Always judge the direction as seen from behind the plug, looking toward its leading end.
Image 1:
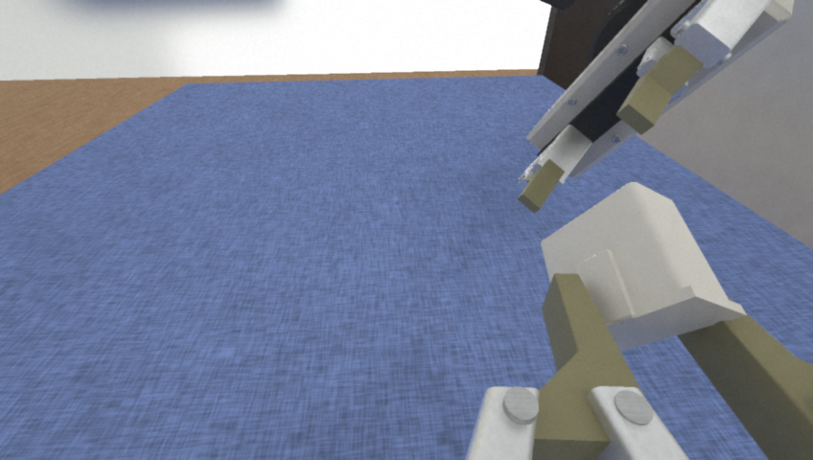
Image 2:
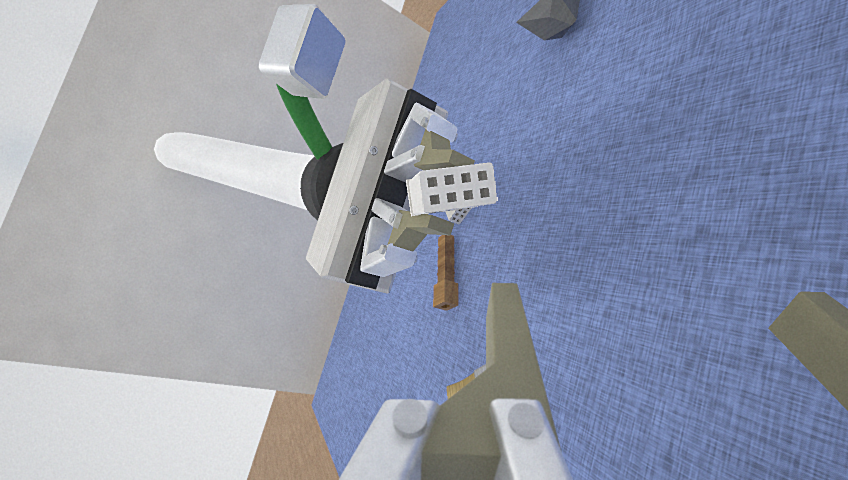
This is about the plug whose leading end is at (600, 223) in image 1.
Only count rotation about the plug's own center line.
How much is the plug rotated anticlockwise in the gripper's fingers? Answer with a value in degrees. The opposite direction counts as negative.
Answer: -27
